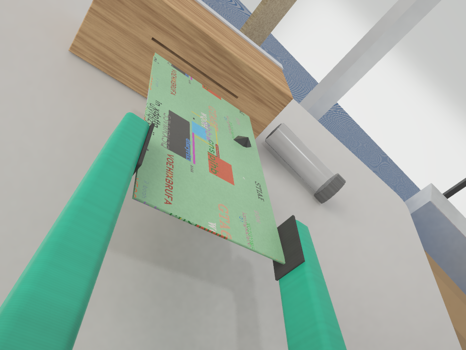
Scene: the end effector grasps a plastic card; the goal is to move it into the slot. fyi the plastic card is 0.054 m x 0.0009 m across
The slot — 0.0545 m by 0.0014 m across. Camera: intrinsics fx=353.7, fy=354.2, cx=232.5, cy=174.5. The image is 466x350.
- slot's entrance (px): (197, 69)
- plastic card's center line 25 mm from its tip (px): (208, 117)
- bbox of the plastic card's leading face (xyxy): [156, 54, 247, 116]
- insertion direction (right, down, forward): [-0.05, -0.63, 0.78]
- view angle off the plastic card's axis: 28°
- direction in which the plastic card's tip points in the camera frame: [-0.10, -0.67, 0.74]
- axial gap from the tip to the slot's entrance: 28.2 mm
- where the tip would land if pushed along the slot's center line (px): (205, 64)
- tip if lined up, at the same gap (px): (195, 93)
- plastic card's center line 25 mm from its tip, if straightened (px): (204, 114)

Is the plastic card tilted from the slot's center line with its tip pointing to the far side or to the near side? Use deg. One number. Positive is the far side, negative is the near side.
-3

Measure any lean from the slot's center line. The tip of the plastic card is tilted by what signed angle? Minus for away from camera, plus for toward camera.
+3°

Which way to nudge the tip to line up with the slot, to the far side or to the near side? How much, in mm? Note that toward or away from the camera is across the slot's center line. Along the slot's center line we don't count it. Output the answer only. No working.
3.5 mm to the far side

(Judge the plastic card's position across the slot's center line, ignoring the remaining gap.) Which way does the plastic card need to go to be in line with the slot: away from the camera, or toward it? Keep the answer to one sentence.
It needs to go away from the camera.

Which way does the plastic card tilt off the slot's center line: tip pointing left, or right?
left

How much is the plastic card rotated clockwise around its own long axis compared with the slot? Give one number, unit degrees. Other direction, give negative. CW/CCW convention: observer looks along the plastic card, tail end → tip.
2
